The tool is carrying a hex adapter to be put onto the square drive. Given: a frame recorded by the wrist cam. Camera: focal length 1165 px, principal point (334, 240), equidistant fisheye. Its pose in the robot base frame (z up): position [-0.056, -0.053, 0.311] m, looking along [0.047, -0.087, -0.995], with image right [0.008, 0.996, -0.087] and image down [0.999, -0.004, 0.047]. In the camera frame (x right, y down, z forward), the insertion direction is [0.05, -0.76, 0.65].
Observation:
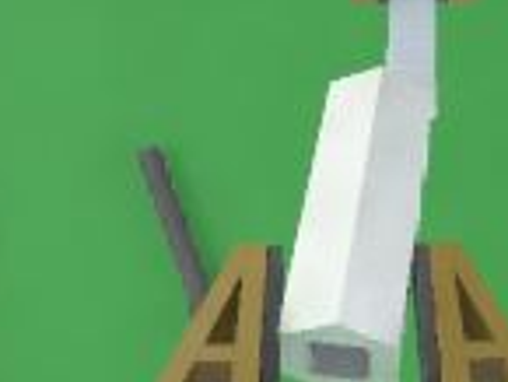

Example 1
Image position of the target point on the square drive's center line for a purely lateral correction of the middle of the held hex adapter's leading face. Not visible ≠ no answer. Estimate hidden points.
(412, 112)
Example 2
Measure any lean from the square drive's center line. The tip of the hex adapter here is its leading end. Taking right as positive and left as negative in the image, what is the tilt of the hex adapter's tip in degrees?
6°
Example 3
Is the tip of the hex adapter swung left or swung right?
It's swung right.
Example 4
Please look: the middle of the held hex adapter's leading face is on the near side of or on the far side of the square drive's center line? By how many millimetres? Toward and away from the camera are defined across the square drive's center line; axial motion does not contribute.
0.9 mm to the near side
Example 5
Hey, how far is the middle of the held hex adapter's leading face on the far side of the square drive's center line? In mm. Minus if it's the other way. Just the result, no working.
-0.9
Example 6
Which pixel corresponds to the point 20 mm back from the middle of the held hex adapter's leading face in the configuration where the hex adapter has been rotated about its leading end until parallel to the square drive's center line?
(377, 225)
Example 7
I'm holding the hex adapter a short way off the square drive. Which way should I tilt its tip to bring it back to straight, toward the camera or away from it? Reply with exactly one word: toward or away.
away
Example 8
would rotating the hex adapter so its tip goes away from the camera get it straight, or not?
yes
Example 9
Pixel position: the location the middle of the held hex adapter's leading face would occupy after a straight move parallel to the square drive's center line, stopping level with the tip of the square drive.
(382, 102)
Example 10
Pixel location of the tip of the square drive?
(412, 108)
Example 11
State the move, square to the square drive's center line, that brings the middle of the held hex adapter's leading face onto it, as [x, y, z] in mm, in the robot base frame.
[0.7, 3.8, -0.8]
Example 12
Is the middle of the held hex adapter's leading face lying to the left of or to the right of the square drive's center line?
Left
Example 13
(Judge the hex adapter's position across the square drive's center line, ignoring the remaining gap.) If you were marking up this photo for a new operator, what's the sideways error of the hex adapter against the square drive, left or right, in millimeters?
Left, 3.8 mm
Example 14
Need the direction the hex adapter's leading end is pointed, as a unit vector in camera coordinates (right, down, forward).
[0.15, -0.78, 0.60]
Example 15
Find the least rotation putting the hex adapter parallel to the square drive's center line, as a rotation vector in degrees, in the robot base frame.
[-4, -3, 4]
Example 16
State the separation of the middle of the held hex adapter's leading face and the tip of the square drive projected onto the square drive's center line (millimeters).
0.9
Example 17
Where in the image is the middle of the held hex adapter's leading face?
(381, 106)
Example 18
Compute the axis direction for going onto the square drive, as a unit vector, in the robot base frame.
[-0.73, 0.00, -0.69]
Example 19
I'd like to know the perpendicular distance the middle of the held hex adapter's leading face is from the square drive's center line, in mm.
3.9
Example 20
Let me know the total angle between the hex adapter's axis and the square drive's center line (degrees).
6
